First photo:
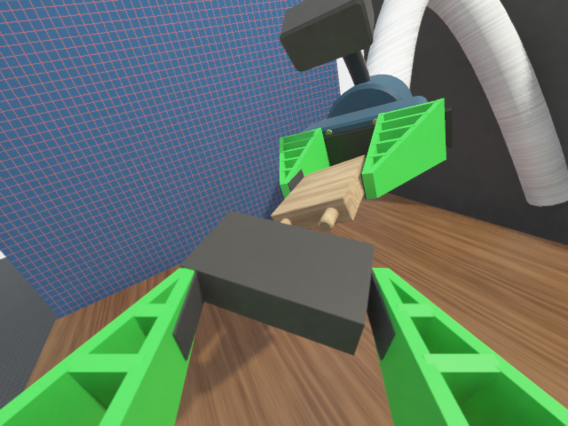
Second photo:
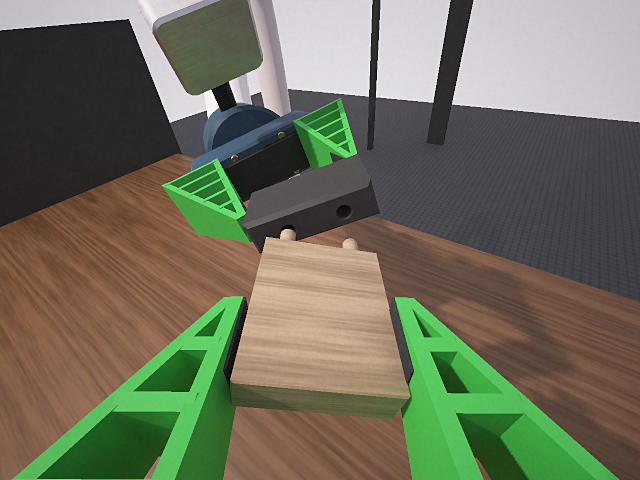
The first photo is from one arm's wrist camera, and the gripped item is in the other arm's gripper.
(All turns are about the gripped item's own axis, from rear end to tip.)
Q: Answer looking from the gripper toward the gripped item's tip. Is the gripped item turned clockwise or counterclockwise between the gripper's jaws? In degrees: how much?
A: 10° clockwise
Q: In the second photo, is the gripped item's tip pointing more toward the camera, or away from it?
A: Away
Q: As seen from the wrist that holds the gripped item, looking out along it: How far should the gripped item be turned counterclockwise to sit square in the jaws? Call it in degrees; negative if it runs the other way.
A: 10
